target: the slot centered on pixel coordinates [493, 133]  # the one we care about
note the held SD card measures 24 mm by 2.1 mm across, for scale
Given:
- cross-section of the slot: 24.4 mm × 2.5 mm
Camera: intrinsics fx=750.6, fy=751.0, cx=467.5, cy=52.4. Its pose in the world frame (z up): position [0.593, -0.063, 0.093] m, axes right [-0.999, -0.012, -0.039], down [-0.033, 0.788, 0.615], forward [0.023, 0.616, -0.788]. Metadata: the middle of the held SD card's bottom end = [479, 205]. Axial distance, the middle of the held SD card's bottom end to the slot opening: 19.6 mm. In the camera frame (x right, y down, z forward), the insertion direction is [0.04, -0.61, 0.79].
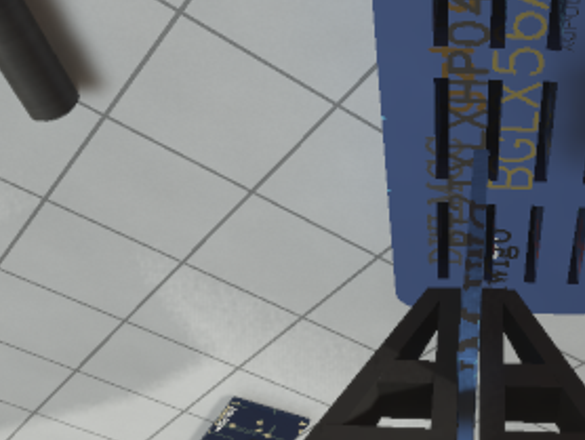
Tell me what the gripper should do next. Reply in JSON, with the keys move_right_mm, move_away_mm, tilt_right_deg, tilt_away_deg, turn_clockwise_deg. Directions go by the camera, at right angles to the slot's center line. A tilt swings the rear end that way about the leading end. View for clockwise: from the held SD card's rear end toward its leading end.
{"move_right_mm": 1.9, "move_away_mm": 3.8, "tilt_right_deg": 1, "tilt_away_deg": 0, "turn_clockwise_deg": 0}
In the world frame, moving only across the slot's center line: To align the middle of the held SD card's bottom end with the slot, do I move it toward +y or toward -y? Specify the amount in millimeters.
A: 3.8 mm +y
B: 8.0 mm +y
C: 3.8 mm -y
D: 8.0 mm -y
A
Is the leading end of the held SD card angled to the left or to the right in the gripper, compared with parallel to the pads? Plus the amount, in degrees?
right, 2°
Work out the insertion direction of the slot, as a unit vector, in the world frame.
[0.00, 0.00, -1.00]
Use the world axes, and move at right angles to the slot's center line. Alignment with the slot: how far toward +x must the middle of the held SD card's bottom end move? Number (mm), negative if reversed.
-2.0
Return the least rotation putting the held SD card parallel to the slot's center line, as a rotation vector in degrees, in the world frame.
[0, -1, 0]
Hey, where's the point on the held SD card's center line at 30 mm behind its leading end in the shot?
[467, 398]
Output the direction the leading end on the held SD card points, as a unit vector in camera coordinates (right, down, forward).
[0.06, -0.61, 0.79]
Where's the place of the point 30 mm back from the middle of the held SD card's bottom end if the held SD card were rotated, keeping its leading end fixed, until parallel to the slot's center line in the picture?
[473, 398]
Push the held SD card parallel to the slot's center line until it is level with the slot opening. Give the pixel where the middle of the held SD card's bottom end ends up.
[482, 116]
